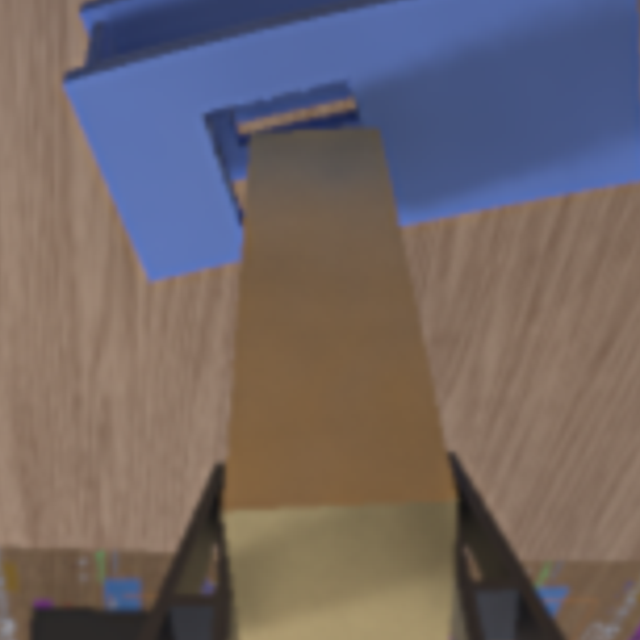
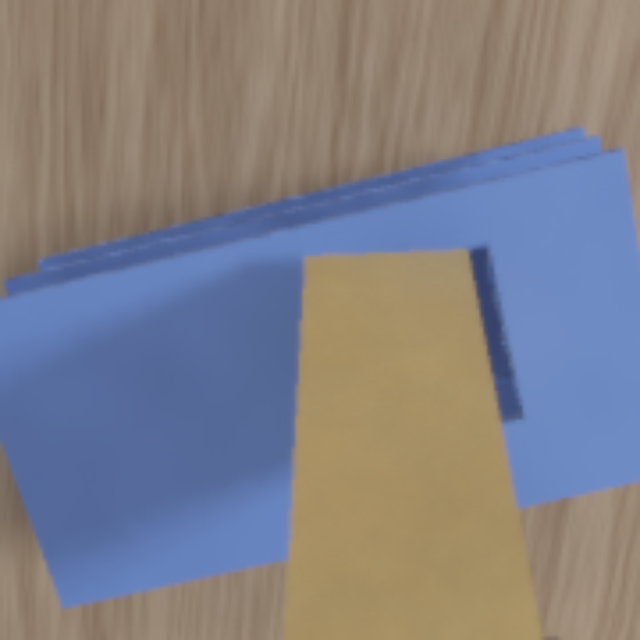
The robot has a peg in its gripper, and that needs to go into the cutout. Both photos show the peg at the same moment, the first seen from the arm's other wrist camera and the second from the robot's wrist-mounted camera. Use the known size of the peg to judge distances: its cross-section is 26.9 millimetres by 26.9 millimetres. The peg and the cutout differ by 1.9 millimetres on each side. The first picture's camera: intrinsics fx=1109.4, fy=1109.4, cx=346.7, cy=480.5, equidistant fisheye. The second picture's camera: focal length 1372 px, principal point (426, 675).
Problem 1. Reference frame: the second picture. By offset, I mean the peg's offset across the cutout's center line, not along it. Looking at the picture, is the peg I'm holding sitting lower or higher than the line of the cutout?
higher

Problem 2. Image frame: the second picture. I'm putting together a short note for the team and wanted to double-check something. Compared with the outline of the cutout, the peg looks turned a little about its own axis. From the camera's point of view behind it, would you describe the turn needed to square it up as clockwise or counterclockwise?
Counterclockwise

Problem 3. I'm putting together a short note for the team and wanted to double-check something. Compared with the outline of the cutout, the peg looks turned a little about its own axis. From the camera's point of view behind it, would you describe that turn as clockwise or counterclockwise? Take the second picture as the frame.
Clockwise

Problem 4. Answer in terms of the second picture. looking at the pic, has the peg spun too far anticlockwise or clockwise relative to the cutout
clockwise

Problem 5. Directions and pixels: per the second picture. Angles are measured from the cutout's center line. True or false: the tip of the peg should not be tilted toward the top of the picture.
True

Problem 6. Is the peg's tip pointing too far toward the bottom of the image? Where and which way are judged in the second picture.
No

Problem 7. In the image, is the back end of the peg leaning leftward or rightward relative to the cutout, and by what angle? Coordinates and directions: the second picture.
Rightward, 2°

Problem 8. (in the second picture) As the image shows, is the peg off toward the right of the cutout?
No
